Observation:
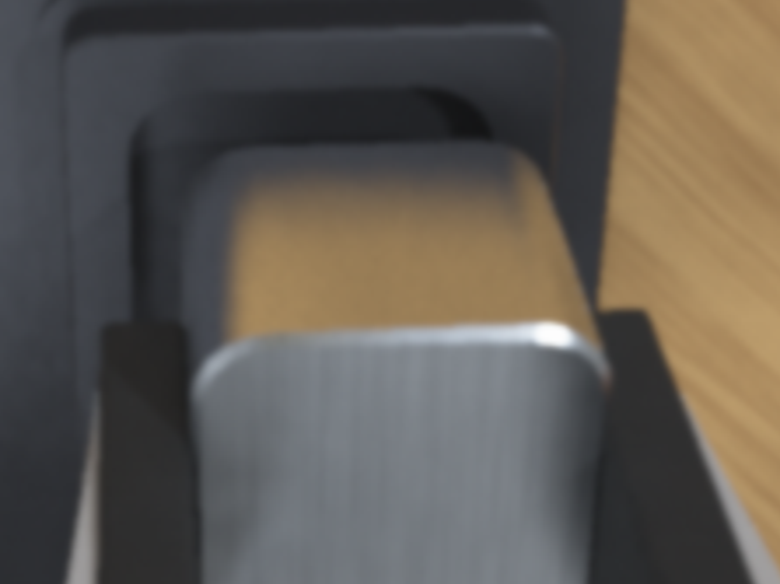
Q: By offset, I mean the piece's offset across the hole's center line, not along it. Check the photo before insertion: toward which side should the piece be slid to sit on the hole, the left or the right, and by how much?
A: The left, 3.7 mm
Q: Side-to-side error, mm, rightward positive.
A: 3.7 mm
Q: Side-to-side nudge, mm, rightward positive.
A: -3.7 mm
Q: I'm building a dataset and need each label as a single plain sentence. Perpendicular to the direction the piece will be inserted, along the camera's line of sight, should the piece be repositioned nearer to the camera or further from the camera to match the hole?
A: It should be repositioned nearer to the camera.
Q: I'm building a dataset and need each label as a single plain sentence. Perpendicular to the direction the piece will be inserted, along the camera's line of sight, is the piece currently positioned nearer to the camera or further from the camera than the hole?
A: It is positioned further from the camera.
